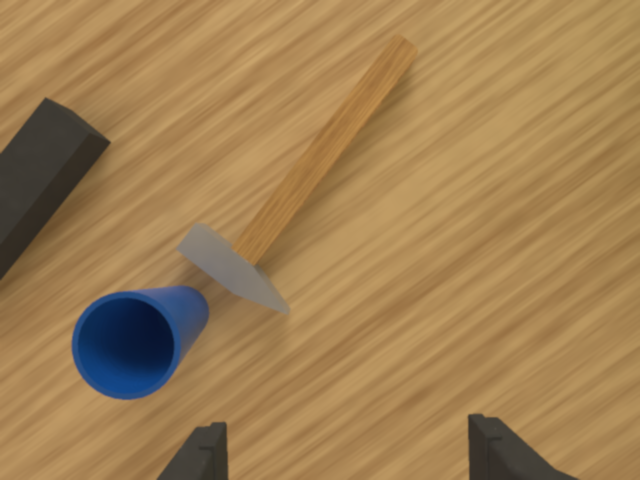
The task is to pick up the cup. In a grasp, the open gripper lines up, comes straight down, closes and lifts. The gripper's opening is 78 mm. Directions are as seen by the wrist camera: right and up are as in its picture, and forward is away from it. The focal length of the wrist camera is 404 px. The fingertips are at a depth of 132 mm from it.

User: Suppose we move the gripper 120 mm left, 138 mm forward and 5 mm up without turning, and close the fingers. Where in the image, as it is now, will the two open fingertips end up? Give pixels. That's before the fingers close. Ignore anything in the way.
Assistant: (94, 338) and (211, 334)

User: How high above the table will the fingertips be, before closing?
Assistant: 47 mm

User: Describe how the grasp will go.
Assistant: It's held firmly, and lifts cleanly.

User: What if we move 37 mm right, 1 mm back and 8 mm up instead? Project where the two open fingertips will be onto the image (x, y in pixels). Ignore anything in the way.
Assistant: (341, 433) and (583, 425)

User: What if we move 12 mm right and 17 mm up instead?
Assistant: (264, 403) and (504, 396)

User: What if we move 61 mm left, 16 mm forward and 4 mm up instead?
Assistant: (72, 422) and (285, 415)

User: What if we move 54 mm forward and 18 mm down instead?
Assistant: (255, 431) and (424, 425)
